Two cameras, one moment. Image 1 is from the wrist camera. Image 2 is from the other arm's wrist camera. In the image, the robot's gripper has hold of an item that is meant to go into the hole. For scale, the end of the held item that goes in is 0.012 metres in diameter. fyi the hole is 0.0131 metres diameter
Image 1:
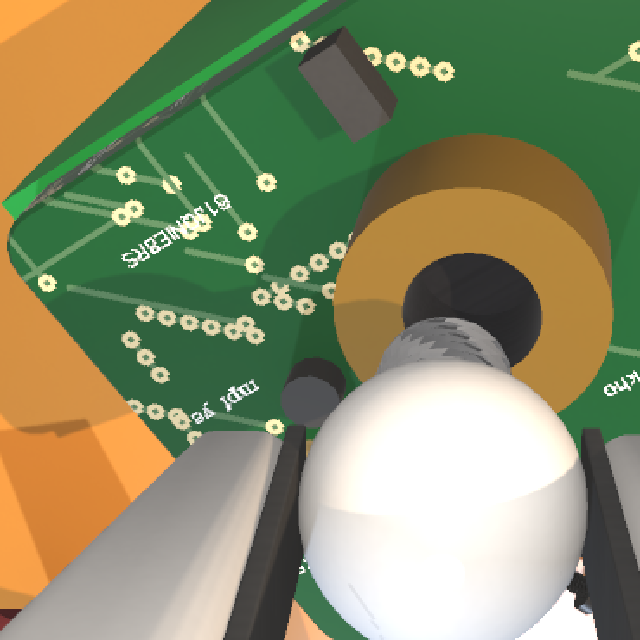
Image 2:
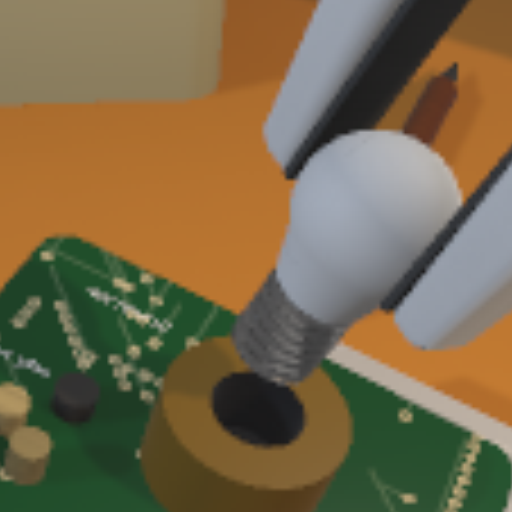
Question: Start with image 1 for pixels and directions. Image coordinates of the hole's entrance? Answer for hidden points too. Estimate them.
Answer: [472, 315]
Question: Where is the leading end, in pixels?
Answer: [444, 379]
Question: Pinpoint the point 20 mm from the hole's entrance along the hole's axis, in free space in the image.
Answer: [453, 438]
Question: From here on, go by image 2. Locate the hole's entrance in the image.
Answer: [258, 408]
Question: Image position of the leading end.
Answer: [270, 350]
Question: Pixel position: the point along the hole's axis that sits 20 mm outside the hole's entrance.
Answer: [305, 306]
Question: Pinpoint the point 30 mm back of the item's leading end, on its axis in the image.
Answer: [400, 184]
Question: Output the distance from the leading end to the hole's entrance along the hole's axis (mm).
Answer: 10 mm
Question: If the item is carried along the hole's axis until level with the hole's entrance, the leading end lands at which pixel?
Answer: [248, 401]
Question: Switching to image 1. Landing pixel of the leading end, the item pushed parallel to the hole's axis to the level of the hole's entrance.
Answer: [454, 321]
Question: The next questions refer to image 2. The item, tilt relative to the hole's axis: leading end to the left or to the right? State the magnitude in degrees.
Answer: left, 11°
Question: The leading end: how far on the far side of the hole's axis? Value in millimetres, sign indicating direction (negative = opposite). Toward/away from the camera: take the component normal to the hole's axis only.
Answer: 0
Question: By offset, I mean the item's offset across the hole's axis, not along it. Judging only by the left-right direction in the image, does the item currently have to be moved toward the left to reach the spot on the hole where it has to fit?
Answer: No
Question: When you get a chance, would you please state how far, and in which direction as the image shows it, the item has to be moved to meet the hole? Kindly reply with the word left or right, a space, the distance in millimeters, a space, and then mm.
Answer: right 2 mm
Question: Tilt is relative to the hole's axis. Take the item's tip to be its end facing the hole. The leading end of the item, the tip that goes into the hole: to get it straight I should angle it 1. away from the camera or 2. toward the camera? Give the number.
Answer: 1
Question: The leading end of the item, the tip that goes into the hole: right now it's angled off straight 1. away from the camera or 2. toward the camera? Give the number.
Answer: 2
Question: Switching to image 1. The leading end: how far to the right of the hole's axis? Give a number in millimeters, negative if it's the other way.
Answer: -2
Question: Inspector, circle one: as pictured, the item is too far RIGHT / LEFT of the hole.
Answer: Left
